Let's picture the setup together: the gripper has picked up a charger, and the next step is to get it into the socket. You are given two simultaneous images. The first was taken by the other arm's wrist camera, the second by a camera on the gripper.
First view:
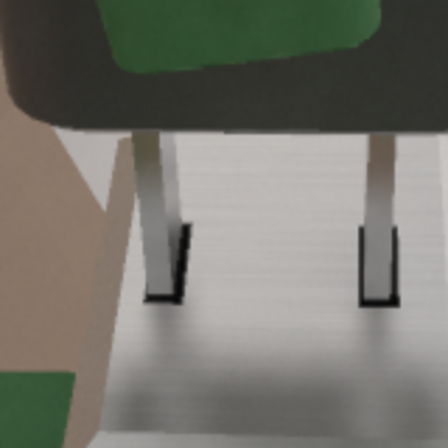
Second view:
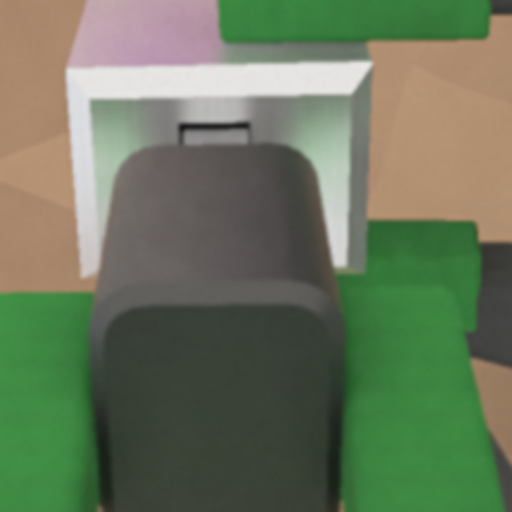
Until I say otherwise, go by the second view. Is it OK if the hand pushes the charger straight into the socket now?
Yes. It's lined up and straight, so guide it straight in.
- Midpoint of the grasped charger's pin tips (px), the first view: [270, 263]
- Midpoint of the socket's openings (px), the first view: [273, 264]
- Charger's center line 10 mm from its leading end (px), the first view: [266, 133]
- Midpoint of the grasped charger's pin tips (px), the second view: [217, 192]
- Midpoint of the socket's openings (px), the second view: [215, 190]
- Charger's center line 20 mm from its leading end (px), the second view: [217, 290]
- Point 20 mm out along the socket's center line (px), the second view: [216, 287]
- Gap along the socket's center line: 0.1 mm
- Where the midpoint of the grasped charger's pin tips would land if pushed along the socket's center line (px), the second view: [217, 192]
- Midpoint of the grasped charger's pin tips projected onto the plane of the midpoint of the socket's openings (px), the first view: [270, 265]
